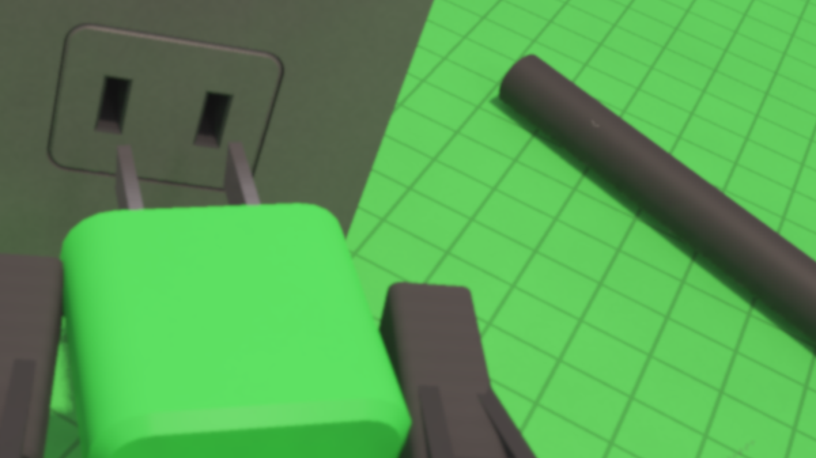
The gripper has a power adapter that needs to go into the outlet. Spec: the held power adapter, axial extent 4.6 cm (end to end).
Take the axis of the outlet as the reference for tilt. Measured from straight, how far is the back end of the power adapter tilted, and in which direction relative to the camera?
2°, away from the camera

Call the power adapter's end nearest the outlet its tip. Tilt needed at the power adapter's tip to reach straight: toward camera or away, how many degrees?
Away, 2°

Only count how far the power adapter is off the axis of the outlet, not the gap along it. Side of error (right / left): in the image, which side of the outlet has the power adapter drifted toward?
Right

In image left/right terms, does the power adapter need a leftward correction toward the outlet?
Yes

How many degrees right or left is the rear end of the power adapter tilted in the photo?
6° right.

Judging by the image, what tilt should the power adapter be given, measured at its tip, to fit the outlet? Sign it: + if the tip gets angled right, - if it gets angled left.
6°

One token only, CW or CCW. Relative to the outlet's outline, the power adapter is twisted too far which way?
CCW

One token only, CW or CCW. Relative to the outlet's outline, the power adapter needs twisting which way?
CW

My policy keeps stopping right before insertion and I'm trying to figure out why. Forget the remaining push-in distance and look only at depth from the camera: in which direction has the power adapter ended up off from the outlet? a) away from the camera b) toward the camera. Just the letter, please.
b
